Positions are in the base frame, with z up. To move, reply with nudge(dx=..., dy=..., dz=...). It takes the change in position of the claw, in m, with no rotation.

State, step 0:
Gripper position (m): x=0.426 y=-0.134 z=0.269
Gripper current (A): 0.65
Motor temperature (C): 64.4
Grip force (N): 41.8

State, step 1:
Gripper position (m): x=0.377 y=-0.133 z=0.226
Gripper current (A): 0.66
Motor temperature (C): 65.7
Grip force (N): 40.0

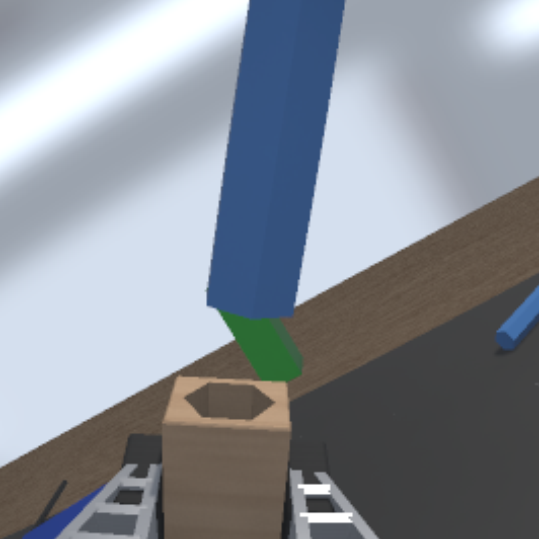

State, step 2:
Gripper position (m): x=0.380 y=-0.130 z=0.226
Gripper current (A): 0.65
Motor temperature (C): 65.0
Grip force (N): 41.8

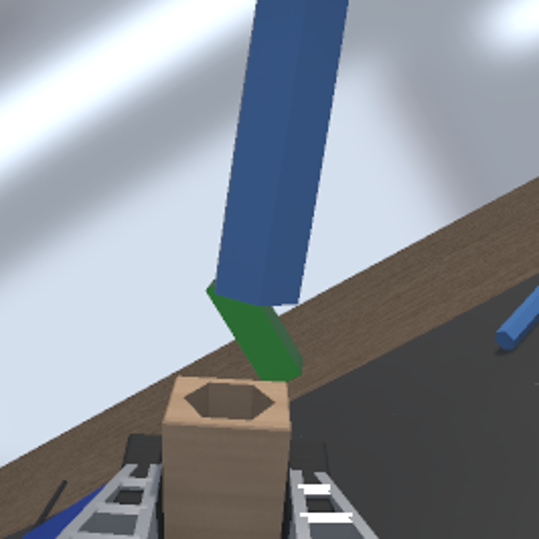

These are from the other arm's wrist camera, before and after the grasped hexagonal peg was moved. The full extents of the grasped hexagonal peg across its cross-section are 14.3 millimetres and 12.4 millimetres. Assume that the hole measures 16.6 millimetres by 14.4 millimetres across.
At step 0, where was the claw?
x=0.426 y=-0.134 z=0.269
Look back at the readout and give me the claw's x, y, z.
x=0.380 y=-0.130 z=0.226
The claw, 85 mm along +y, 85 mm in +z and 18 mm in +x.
nudge(dx=0.018, dy=0.085, dz=0.085)
